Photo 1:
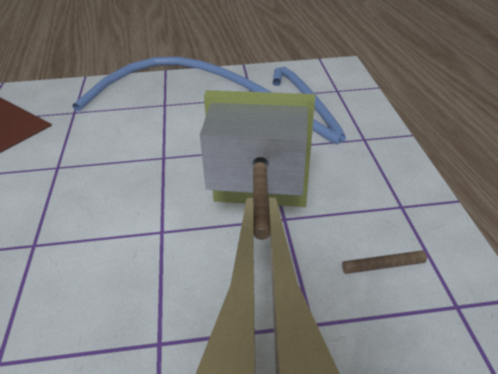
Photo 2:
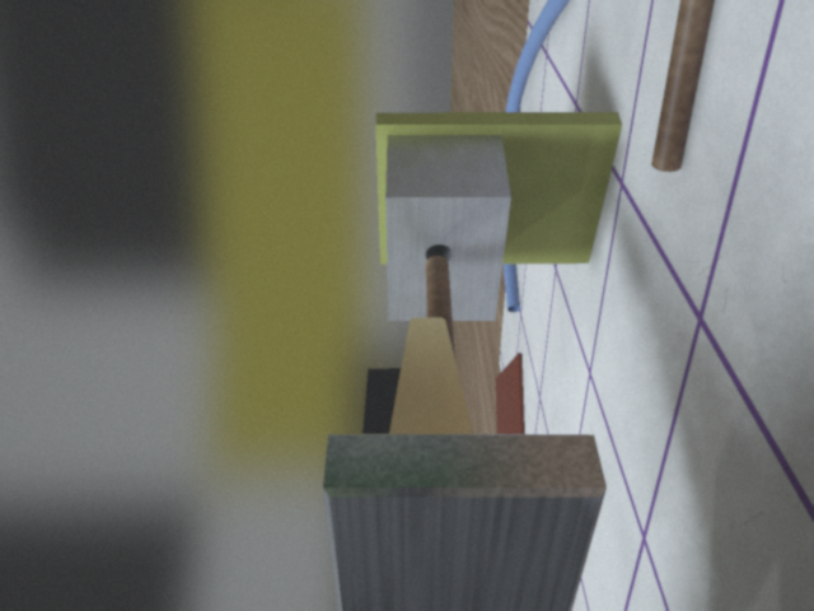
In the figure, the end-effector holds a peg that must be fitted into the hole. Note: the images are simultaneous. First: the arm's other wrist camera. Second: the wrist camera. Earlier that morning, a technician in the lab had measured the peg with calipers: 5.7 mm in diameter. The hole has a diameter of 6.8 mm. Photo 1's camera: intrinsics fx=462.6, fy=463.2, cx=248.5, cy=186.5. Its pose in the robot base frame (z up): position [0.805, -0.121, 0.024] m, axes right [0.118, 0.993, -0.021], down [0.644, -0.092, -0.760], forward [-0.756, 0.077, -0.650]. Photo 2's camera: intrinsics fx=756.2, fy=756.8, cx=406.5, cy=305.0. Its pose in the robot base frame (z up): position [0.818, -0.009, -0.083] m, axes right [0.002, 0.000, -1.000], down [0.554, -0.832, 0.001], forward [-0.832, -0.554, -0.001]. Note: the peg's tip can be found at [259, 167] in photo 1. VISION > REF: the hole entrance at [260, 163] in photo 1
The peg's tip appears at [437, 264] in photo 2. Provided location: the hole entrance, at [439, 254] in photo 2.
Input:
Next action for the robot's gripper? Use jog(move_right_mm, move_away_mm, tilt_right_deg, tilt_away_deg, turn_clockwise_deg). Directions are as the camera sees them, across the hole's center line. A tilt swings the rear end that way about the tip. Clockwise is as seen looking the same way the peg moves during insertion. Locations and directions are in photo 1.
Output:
jog(0.1, 0.6, -6, 1, 0)
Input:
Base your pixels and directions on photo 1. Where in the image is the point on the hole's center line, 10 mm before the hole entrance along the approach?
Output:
[258, 179]
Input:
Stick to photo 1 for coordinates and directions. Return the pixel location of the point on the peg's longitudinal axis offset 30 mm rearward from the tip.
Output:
[261, 220]
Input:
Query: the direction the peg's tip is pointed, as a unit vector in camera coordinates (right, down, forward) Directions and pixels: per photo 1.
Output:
[0.00, -0.65, 0.76]
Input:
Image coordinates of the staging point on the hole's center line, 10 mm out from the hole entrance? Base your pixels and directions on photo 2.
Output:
[440, 283]
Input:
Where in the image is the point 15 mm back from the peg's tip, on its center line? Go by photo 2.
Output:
[439, 304]
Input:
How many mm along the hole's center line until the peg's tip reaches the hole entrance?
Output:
3 mm
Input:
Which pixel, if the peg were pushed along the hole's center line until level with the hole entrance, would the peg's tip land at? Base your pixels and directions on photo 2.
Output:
[436, 254]
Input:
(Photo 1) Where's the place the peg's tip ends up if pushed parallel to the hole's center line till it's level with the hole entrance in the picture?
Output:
[260, 162]
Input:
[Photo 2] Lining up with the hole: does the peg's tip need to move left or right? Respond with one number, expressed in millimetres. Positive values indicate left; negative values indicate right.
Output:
-1
